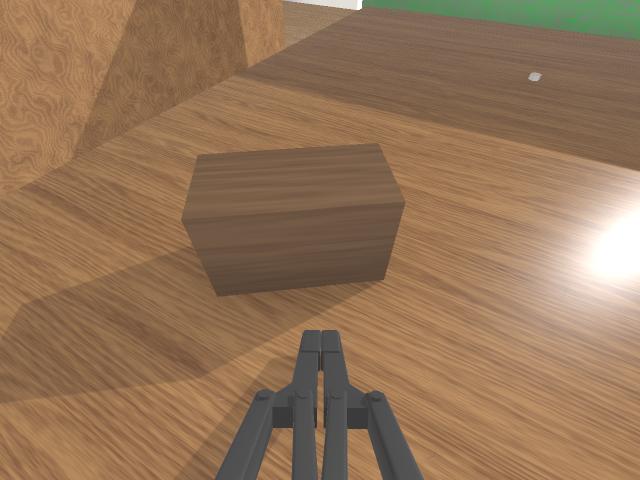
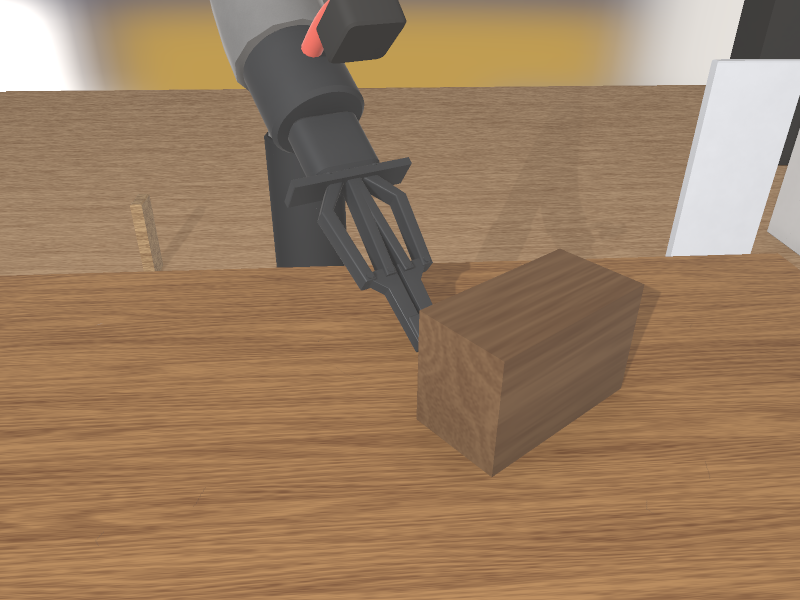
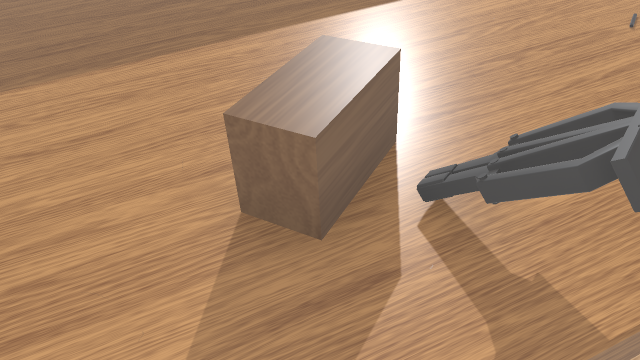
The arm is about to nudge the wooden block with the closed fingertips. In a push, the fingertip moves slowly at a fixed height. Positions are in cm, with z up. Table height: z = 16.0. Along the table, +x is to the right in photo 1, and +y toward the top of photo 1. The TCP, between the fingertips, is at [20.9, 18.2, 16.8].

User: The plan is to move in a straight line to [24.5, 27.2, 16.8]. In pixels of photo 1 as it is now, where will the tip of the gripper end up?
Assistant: [369, 224]

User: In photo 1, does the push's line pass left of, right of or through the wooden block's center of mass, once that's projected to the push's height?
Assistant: Right of it

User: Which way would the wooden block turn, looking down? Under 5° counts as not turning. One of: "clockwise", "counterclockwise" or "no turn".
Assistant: counterclockwise
